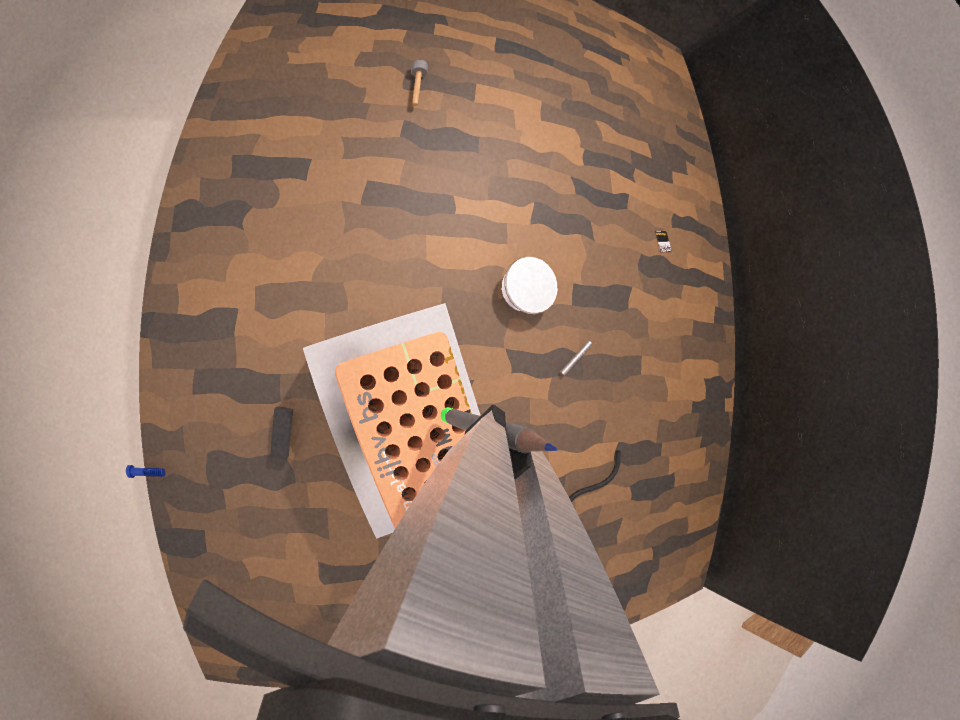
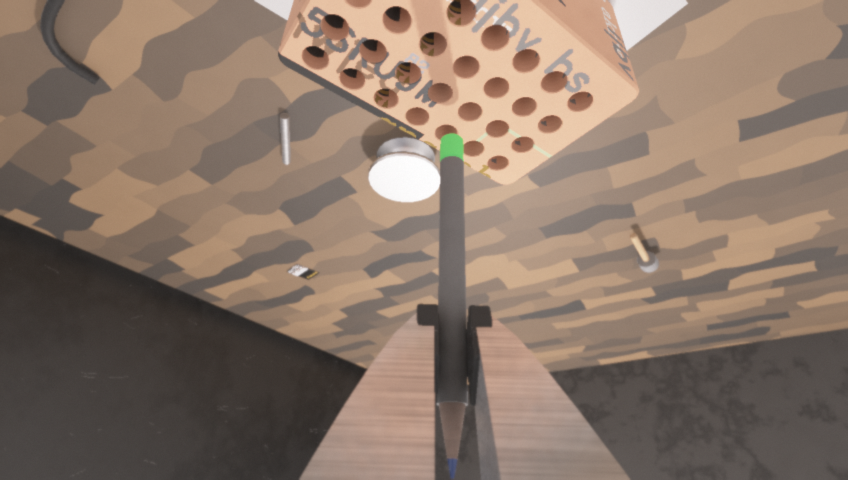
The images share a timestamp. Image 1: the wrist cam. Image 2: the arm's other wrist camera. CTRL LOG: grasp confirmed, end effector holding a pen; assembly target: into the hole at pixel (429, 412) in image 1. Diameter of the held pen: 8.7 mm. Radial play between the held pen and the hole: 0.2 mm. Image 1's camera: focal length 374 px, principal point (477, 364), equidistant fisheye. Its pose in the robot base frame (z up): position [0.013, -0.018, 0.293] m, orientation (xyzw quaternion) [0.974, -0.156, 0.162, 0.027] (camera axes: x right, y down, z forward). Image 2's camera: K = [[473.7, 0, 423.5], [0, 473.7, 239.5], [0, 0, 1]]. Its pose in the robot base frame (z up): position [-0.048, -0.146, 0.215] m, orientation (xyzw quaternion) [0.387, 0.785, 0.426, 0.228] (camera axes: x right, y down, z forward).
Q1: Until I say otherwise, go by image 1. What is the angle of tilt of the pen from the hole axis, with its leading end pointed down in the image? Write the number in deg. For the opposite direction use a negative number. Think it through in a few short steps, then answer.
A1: Leading end at (447, 415)
50 mm back along its center line: (477, 425)
If it were straight, that would be at (474, 429)
The difference has a component of 4.3 px up in the image
At about 2.2 px/mm, that's 4.3 / 2.2 = 2.0 mm
Its rear end leans asin(2.0 / 50) = 2° that way, so its leading end points down in the image
Answer: 2
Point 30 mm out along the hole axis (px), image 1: (441, 420)
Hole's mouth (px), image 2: (469, 112)
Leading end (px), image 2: (451, 139)
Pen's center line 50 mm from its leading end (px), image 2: (452, 256)
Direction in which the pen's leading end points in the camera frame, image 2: [0.03, -0.87, 0.49]
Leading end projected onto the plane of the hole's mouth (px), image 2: (451, 120)
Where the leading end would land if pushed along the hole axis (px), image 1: (443, 412)
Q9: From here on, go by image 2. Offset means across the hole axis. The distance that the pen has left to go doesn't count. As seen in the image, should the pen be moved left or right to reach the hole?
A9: Right
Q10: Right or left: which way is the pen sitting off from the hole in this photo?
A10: left
